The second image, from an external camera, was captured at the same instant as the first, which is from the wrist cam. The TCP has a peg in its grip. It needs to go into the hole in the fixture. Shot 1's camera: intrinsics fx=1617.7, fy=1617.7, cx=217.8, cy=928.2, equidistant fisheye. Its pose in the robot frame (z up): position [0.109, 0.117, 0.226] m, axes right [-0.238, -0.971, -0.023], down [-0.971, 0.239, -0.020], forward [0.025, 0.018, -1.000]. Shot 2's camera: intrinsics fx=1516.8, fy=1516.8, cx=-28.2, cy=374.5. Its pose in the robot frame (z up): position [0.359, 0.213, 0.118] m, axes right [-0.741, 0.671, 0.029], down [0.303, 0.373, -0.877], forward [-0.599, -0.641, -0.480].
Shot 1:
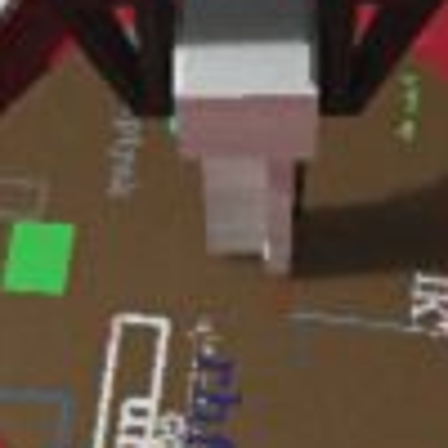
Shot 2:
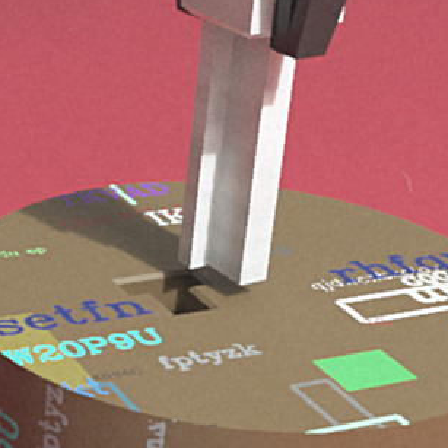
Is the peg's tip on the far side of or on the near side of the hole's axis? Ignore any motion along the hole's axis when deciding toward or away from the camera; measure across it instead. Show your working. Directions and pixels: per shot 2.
Shot 2: lower end at (229, 269), hole at (174, 292)
Shot 1: lower end at (248, 239), hole at (258, 194)
Let g be the gap along the axis, d the offset away from shot 2's camera, and s the offset to the right in shot 2
s ≈ 7.2 mm
In shot 2 it looks 3.9 mm out along the axis: 0.91 g + 0.42 d - 0.01 s = 3.9
In shot 1 it looks -1.3 mm across the axis (right is positive): 0.79 d - 0.62 s = -1.3
Solving: g = 2.5 mm, d = 4.0 mm
=> Far side
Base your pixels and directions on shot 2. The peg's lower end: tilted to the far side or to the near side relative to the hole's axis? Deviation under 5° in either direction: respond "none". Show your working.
If it were straight, the peg would be seen about 66° from end-on
It's seen about 66° from end-on
Its rear end leans 66 - 66 = 0°
=> none
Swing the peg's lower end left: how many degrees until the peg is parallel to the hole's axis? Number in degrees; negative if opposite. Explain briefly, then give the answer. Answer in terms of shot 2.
Lower end at (229, 269)
30 mm back along its center line: (254, 60)
If it were straight, that would be at (254, 60)
The difference has a component of 0.0 px left
At about 7.75 px/mm, that's 0.0 / 7.75 = 0.0 mm
Its rear end leans asin(0.0 / 30) = 0° that way
=> 0
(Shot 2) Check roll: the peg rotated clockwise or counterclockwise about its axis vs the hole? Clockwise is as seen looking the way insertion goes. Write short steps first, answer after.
Across its lower end, its midline runs from (199, 275) to (259, 262)
Matched to the hole, that would run from (196, 274) to (261, 264)
So it's rolled about 7° counterclockwise
=> Counterclockwise
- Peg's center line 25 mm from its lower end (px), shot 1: (247, 150)
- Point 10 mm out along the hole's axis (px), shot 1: (258, 159)
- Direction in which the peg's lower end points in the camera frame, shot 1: [0.02, 0.02, 1.00]
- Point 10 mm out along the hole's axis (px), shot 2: (181, 226)
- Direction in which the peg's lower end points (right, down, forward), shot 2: [-0.03, 0.88, 0.48]
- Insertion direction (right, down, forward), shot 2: [-0.03, 0.88, 0.48]
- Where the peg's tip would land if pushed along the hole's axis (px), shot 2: (227, 285)
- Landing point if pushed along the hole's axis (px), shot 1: (248, 247)
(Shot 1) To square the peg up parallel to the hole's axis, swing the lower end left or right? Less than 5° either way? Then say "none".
none
